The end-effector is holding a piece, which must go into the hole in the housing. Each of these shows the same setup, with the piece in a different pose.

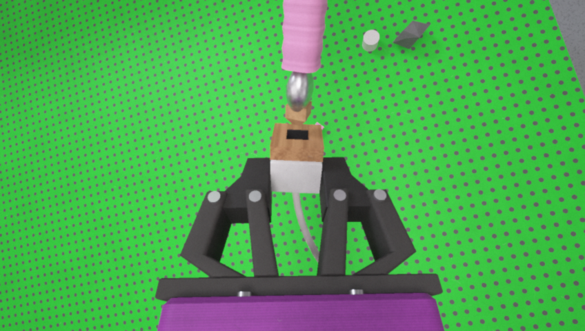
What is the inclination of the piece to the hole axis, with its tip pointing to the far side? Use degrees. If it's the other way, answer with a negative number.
2.0
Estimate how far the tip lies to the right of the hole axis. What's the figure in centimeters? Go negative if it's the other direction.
-0.01
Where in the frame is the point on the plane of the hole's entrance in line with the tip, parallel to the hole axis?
(297, 134)

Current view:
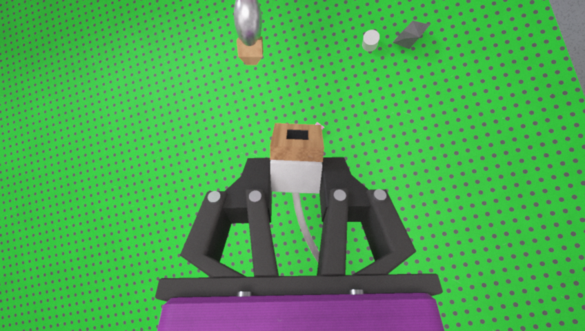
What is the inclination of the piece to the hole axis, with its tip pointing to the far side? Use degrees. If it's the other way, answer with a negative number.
0.5
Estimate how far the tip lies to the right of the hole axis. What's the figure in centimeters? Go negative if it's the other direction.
-1.73
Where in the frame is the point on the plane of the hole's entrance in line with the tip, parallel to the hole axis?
(255, 132)

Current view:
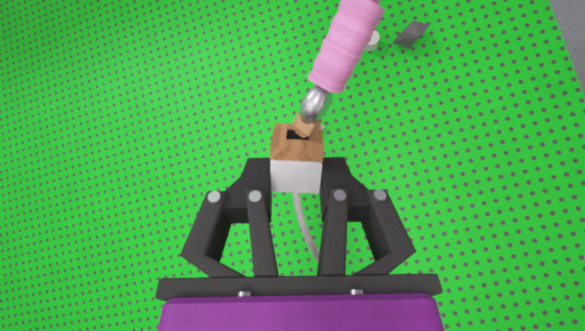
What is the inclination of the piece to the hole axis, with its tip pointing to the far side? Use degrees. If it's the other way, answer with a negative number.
-0.1
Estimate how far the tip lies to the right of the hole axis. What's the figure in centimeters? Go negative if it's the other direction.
0.16
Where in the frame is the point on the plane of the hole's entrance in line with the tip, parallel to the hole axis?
(301, 136)

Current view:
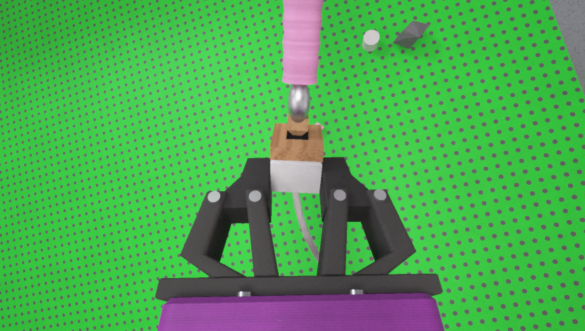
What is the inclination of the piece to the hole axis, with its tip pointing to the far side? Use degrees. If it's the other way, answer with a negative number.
0.0
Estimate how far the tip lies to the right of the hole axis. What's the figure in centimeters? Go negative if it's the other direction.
0.00
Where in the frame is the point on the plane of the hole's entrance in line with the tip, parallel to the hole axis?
(297, 134)

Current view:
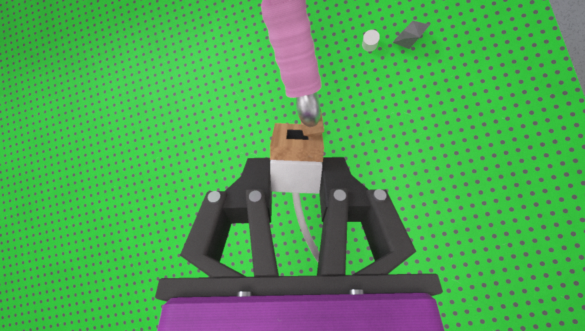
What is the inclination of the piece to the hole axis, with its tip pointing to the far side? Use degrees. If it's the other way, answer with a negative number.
13.2
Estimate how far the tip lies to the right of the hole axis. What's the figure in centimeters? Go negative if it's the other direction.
0.72
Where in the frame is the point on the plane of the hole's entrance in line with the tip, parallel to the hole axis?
(314, 135)

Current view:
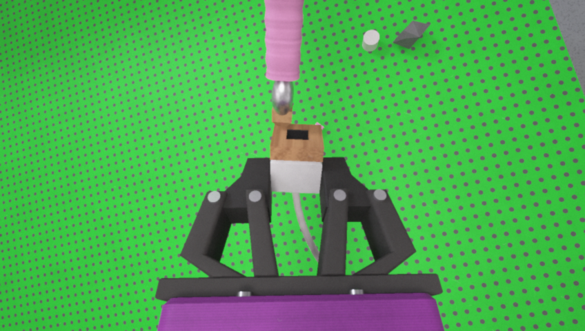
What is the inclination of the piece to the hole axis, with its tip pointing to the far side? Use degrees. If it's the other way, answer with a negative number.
6.6
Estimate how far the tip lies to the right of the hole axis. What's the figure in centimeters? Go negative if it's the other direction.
-0.66
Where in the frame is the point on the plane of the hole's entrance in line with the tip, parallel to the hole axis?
(282, 126)

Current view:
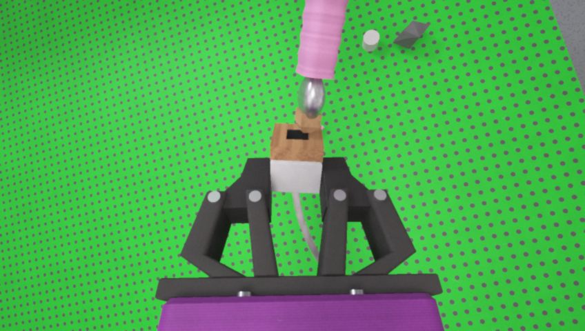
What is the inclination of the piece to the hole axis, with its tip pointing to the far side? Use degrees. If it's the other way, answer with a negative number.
-5.8
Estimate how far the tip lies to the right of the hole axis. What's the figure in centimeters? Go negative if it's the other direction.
0.33
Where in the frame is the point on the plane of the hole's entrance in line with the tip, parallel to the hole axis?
(305, 135)

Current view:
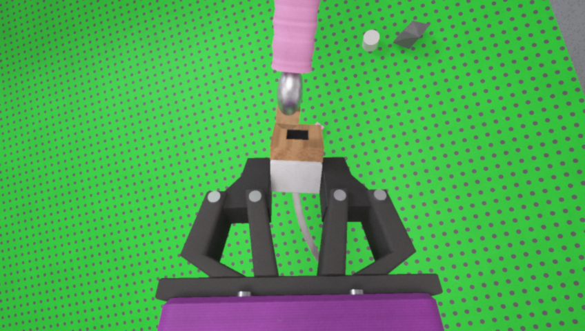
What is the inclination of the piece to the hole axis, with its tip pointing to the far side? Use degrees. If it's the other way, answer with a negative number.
3.7
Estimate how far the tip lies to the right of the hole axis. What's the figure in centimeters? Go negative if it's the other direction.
-0.42
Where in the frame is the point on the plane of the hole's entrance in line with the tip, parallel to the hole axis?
(286, 144)
